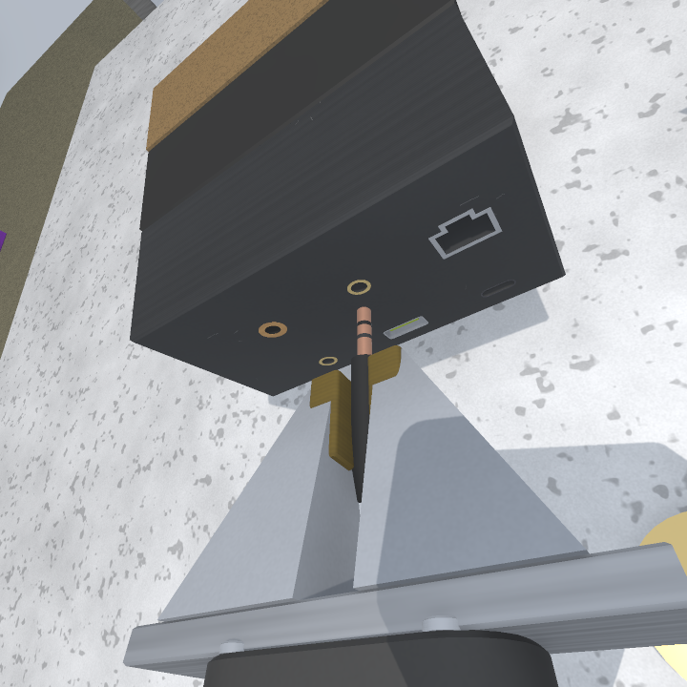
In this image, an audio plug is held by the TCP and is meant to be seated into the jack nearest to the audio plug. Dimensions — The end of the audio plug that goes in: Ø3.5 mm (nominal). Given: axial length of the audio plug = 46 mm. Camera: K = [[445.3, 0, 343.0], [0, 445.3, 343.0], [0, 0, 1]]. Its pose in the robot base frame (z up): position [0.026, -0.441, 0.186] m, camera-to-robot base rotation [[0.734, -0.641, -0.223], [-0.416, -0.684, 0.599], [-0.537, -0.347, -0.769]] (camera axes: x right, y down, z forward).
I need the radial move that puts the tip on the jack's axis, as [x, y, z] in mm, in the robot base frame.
[-0.1, 0.1, 0.0]

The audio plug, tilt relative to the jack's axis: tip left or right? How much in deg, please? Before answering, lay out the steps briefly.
Tip at (363,309)
30 mm back along its center line: (366,426)
If it were straight, that would be at (386,423)
The difference has a component of 20.0 px left
At about 4.6 px/mm, that's 20.0 / 4.6 = 4.3 mm
Its tail end leans asin(4.3 / 30) = 8° that way, so its tip points right
Final answer: right, 8°

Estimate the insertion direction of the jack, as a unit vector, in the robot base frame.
[0.34, 0.94, 0.00]

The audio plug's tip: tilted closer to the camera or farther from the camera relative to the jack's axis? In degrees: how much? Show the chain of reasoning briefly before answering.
If it were straight, the audio plug would be seen about 57° from end-on
It's seen about 59° from end-on
Its tail end leans 59 - 57 = 2° farther from the camera, so its tip points closer to the camera
Final answer: closer, 2°

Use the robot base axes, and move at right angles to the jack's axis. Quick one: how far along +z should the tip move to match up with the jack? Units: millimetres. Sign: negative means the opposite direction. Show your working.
Move right ≈ -0.1 mm, along [0.85, -0.31, -0.42]
Move farther from the camera ≈ 0.0 mm, along [-0.39, 0.14, -0.91]
z: -0.1 × -0.42 + 0.0 × -0.91 = 0.0 mm
Final answer: 0.0

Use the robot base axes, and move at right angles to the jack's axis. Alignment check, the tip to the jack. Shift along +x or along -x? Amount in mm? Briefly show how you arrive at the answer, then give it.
Move right ≈ -0.1 mm, along [0.85, -0.31, -0.42]
Move farther from the camera ≈ 0.0 mm, along [-0.39, 0.14, -0.91]
x: -0.1 × 0.85 + 0.0 × -0.39 = -0.1 mm
Final answer: -x, 0.1 mm

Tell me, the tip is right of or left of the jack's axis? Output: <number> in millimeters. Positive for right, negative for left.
0.1

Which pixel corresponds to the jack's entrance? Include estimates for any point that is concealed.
(359,287)

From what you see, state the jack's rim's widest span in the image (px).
17 px

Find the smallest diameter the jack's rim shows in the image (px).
10 px

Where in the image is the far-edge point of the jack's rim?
(359,292)

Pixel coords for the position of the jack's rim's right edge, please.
(367,285)

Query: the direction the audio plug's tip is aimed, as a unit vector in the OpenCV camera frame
[0.00, -0.89, 0.45]

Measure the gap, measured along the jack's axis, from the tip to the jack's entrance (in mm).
6.9 mm

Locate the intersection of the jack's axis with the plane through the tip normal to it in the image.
(363,309)

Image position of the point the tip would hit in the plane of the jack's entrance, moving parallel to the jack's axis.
(359,287)
